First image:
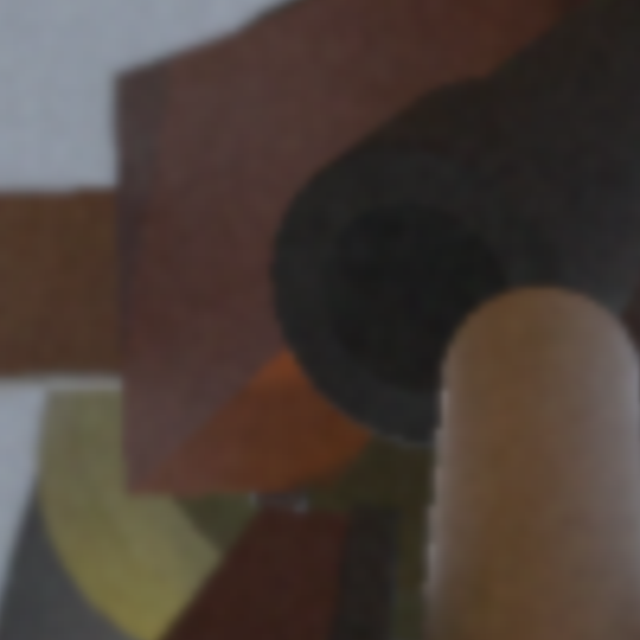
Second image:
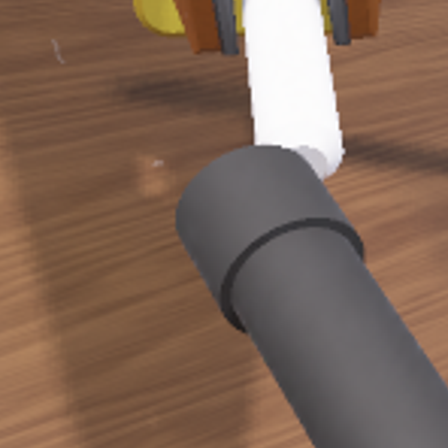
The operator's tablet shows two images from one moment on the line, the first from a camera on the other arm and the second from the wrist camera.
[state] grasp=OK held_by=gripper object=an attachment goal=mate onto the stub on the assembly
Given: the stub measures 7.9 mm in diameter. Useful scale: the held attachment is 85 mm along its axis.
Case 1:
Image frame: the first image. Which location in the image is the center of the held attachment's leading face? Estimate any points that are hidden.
(415, 299)
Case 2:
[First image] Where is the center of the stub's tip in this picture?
(541, 363)
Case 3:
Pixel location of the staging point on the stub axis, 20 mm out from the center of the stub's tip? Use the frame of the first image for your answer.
(541, 200)
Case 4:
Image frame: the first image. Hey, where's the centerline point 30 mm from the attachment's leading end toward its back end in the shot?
(626, 109)
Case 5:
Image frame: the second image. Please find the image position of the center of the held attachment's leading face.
(246, 202)
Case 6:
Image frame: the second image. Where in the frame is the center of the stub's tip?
(301, 165)
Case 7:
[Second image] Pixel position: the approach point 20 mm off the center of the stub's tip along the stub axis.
(322, 325)
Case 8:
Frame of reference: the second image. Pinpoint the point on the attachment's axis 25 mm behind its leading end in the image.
(364, 390)
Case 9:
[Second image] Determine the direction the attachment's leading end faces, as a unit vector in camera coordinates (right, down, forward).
[-0.51, -0.66, 0.55]
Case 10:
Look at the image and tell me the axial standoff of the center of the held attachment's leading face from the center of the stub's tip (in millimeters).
2.9 mm
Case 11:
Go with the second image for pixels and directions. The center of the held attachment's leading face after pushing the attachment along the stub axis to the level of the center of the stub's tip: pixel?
(244, 181)
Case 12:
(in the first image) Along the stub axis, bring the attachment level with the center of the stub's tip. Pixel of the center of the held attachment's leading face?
(412, 324)
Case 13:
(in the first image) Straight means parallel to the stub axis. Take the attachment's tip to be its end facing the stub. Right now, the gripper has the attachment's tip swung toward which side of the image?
Left
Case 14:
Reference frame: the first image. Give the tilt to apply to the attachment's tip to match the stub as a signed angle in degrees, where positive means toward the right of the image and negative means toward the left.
+19°
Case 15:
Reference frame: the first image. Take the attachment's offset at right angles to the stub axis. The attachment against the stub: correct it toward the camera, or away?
away
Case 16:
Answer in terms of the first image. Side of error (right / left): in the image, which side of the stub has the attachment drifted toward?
Left
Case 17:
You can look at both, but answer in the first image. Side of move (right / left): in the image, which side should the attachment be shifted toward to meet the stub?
Right
